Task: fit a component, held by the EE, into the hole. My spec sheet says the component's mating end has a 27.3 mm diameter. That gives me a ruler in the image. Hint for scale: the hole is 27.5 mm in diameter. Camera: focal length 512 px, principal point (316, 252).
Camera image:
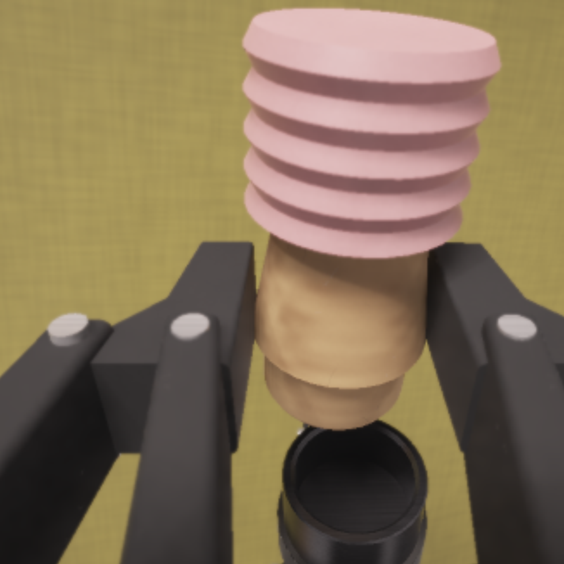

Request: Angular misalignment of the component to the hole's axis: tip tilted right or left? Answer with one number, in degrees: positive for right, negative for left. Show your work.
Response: Tip at (332, 375)
50 mm back along its center line: (360, 133)
If it were straight, that would be at (341, 130)
The difference has a component of 19.2 px right
At about 6.78 px/mm, that's 19.2 / 6.78 = 2.8 mm
Its back end leans asin(2.8 / 50) = 3° that way, so its tip points left
=> -3
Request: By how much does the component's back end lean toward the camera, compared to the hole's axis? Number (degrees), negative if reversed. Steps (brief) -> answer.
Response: If it were straight, the component would be seen about 45° from end-on
It's seen about 44° from end-on
Its back end leans 45 - 44 = 1° toward the camera, so its tip points away from the camera
=> 1
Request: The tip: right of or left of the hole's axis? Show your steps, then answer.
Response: Tip at (332, 375), hole at (354, 470)
Gap along the axis ≈ 29.4 mm
Pushed straight in, it lands at (329, 469)
Its miss has a component of 25.4 px left
Scale that way ≈ 4.38 px/mm
Offset = 25.4 / 4.38 = 5.8 mm
=> Left
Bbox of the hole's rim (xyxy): [295, 422, 415, 529]
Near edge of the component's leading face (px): (327, 429)
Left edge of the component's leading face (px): (268, 368)
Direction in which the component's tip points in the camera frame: [-0.07, 0.84, 0.54]
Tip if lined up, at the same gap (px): (361, 377)
